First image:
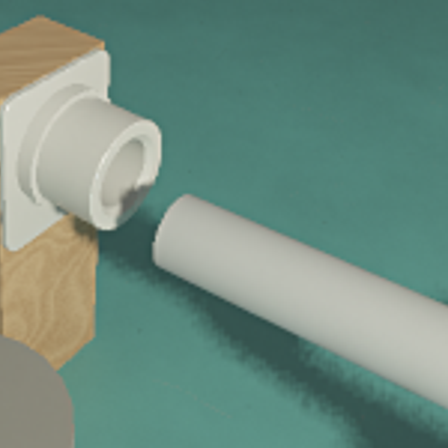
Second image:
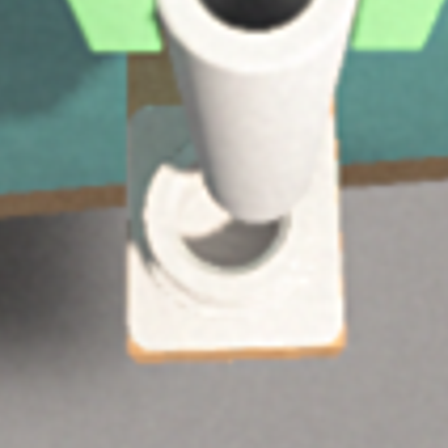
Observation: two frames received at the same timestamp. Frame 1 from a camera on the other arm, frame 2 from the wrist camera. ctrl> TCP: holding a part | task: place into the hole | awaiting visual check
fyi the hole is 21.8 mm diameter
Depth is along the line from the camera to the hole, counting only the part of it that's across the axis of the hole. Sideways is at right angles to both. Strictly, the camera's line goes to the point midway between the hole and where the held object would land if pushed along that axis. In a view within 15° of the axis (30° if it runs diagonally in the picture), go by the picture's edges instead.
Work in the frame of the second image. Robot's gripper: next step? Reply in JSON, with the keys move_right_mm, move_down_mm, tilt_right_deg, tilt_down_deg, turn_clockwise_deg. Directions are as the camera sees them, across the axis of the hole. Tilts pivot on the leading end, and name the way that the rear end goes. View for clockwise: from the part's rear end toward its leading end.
{"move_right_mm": -5.8, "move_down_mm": 5.1, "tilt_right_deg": 0, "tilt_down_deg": -3, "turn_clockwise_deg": 0}
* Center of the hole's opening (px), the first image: (128,175)
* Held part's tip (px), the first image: (176,231)
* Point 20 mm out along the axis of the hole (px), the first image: (185,204)
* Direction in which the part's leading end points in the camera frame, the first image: [-0.81, -0.28, 0.51]
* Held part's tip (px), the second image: (256,165)
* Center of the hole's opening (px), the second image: (228,213)
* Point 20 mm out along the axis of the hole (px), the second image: (226,193)
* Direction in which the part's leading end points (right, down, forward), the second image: [0.00, 0.21, 0.98]
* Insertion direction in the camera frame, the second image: [0.01, 0.26, 0.97]
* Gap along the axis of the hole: 21.7 mm
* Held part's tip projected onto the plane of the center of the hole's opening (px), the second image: (257,188)
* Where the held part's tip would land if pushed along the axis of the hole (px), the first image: (114,199)
